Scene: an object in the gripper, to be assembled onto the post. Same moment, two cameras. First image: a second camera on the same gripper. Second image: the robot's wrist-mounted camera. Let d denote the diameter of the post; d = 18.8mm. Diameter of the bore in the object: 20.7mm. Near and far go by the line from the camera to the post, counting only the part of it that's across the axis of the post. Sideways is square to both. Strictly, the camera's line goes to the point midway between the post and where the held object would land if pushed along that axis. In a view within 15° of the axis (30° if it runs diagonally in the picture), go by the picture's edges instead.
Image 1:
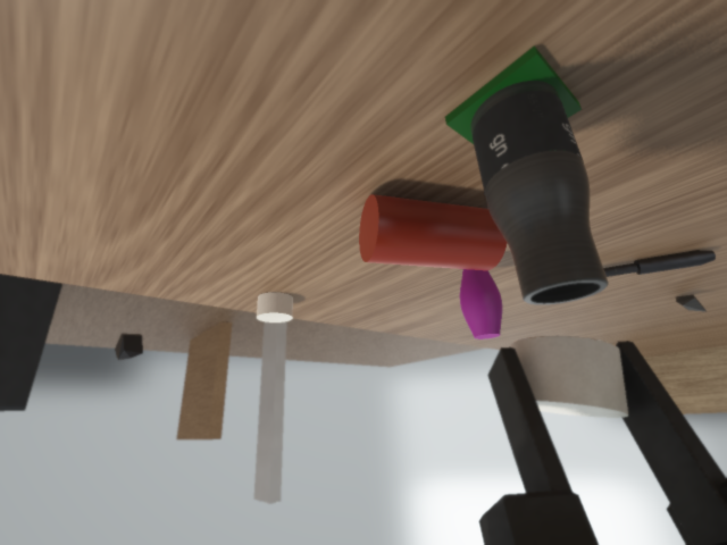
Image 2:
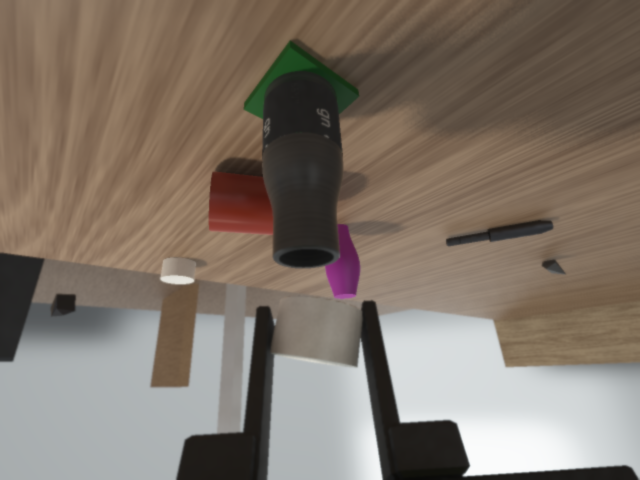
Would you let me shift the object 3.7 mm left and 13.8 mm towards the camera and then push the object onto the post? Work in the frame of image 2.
Not yet. Swing the object's back end 11.6° right, pivoting on its leading end. Then make that move, and slide it straight on.
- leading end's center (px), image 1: (561, 348)
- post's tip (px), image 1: (564, 293)
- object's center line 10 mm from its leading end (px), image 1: (564, 386)
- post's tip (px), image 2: (306, 258)
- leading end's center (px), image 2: (321, 306)
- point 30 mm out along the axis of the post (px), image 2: (311, 375)
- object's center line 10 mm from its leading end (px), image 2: (316, 340)
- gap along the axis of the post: 11.0 mm
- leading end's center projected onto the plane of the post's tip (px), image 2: (319, 272)
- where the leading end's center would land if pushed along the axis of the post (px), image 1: (550, 309)
